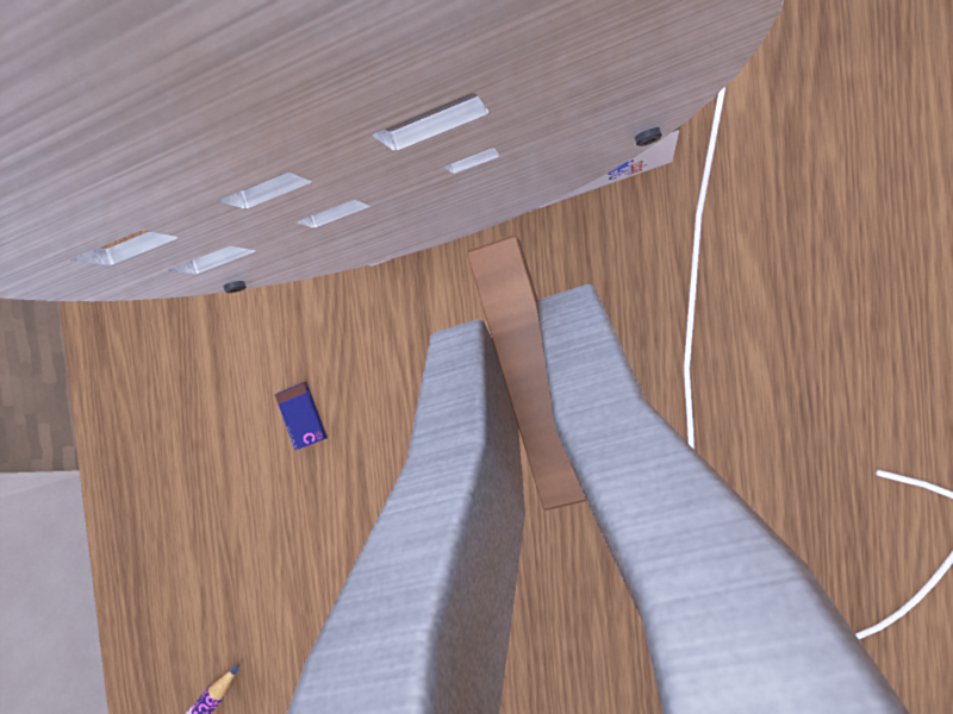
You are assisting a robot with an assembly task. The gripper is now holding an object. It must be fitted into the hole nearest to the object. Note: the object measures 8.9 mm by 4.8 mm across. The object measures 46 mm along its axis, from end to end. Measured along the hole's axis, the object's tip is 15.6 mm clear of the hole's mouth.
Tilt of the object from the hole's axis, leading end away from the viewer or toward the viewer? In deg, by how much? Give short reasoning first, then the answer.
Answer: If it were straight, the object would be seen about 80° from end-on
It's seen about 79° from end-on
Its tail end leans 80 - 79 = 1° toward the viewer, so its leading end points away from the viewer
So: Away, 1°
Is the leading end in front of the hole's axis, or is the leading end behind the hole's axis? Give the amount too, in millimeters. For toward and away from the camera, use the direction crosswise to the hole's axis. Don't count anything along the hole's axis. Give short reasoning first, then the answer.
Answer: Leading end at (492, 244), hole at (471, 161)
Gap along the axis ≈ 15.6 mm
Pushed straight in, it lands at (468, 156)
Its miss has a component of 5.5 px toward the viewer
Scale that way ≈ 1.9 px/mm
Offset = 5.5 / 1.9 = 2.9 mm
So: In front, 2.9 mm
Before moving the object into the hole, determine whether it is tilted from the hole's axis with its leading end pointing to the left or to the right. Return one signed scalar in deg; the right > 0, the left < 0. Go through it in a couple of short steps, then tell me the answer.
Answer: Leading end at (492, 244)
30 mm back along its center line: (543, 412)
If it were straight, that would be at (540, 412)
The difference has a component of 2.4 px to the right
At about 5.88 px/mm, that's 2.4 / 5.88 = 0.4 mm
Its tail end leans asin(0.4 / 30) = 1° that way, so its leading end points to the left
So: -1
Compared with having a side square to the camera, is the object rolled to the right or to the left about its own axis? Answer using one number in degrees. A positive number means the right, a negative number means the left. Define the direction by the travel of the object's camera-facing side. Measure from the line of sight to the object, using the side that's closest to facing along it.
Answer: -8
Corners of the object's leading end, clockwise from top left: (468, 250), (513, 234), (517, 238), (473, 253)
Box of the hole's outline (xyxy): [443, 148, 499, 173]
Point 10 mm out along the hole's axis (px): (487, 215)
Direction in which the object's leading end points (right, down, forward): [-0.29, -0.96, 0.02]
